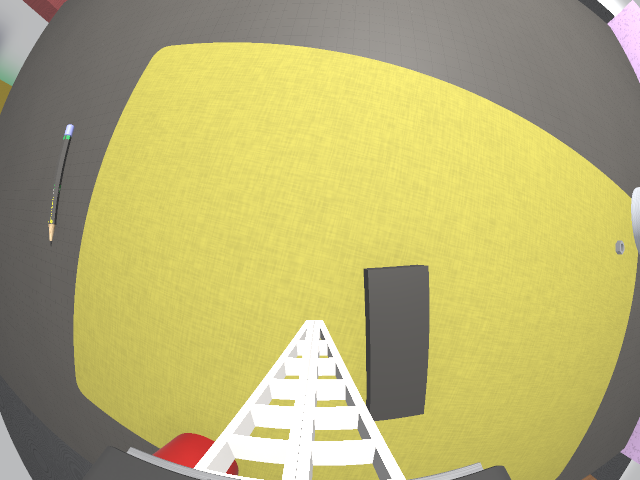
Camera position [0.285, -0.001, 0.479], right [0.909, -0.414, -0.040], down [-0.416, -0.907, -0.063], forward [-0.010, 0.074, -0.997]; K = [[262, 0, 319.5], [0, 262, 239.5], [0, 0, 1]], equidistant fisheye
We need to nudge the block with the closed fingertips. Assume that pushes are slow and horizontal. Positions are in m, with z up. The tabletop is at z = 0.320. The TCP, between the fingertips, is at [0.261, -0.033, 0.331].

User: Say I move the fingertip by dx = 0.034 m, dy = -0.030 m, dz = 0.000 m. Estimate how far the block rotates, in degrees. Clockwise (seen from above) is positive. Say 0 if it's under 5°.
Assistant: 0

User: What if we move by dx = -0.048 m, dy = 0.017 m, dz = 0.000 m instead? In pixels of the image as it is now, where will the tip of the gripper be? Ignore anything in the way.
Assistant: [231, 327]
